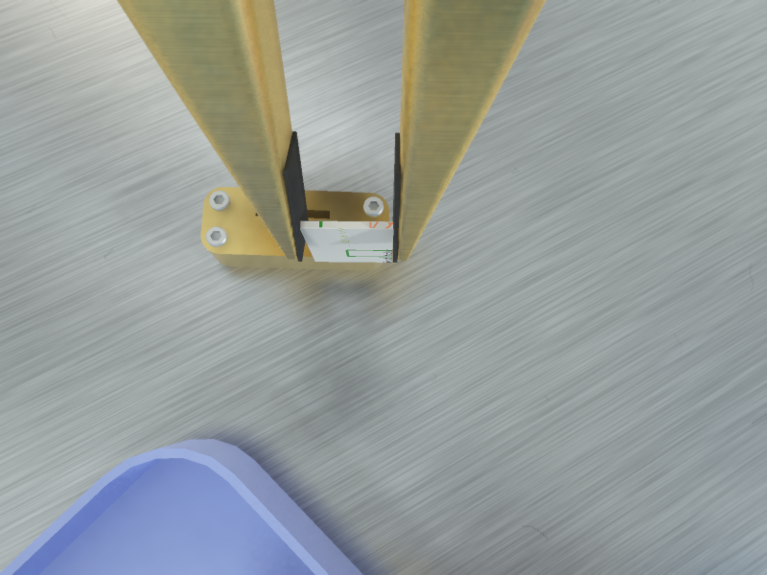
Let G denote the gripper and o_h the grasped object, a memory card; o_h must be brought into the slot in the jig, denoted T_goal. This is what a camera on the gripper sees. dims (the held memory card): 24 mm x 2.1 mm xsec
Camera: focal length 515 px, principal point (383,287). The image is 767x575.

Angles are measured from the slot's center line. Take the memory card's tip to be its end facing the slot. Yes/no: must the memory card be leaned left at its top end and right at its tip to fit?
no
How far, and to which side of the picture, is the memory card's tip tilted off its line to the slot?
4° to the right
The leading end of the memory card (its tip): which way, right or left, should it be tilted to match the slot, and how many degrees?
Left, 4°
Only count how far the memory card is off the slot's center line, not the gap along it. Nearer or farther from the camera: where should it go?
farther
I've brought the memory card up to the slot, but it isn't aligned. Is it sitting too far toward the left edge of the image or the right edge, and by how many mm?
The right edge, 17.4 mm
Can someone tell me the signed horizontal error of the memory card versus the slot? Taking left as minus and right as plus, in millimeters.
+17.4 mm
